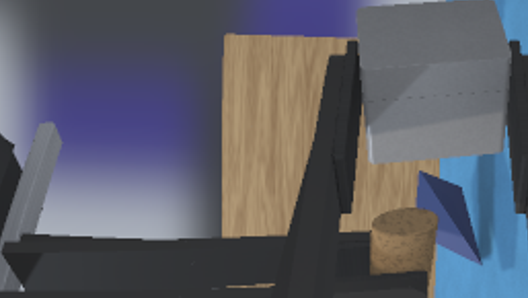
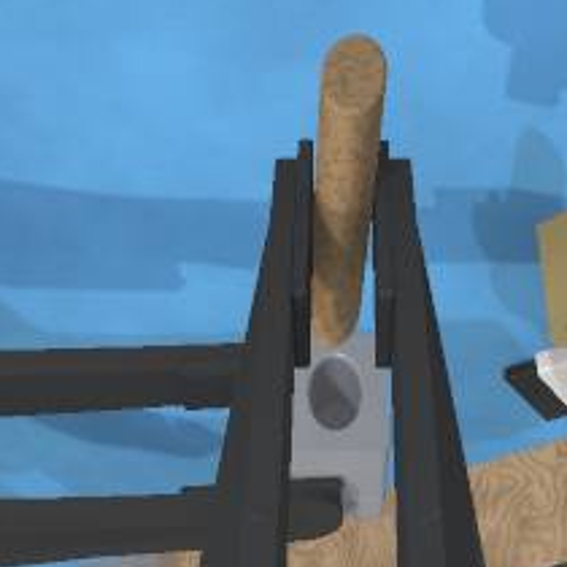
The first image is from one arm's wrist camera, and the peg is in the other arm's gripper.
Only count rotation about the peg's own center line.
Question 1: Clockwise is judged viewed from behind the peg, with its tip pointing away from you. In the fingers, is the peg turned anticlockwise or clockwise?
Clockwise
